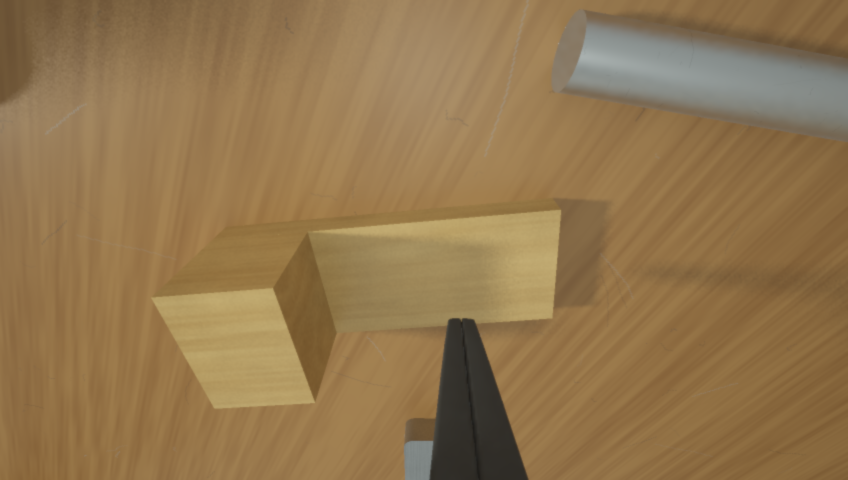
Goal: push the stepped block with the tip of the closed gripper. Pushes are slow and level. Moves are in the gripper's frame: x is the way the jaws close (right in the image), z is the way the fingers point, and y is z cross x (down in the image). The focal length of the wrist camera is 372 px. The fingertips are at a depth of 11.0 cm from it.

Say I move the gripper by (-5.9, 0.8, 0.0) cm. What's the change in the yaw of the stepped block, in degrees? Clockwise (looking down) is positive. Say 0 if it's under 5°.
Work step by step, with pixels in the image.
The push goes from (460, 323) to (267, 340).
In the image, it goes mostly left.
The center of mass is at (334, 293). Projected to the push's height, it's at (318, 335).
The push's line passes through the center of mass.
Pushing left, through the center of mass, slides it with almost no turn.
Answer: 0
